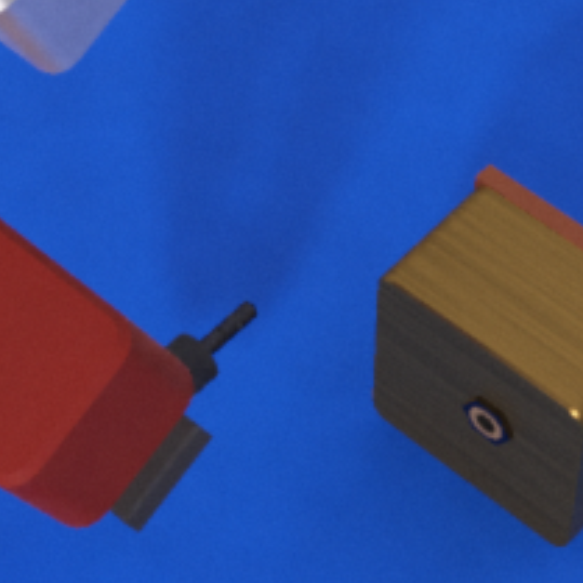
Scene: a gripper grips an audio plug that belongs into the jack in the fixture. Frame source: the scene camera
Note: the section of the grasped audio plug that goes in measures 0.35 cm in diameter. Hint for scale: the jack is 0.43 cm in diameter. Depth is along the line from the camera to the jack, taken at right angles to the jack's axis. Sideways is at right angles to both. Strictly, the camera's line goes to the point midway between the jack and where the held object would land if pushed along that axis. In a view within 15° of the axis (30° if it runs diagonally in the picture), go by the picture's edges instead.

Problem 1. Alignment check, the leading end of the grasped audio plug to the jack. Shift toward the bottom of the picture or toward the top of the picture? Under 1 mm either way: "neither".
Down
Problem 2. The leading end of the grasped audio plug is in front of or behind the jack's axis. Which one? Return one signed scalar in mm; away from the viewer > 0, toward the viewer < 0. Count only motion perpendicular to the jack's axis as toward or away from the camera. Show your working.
Tip at [252, 307], jack at [485, 423]
Gap along the axis ≈ 10.9 mm
Pushed straight in, it lands at [292, 270]
Its miss has a component of 35.4 px away from the viewer
Scale that way ≈ 2.52 px/mm
Offset = 35.4 / 2.52 = 14.0 mm
Answer: 14.0
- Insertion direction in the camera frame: [0.69, -0.56, 0.45]
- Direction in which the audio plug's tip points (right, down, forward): [0.70, -0.56, 0.45]
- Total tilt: 1°
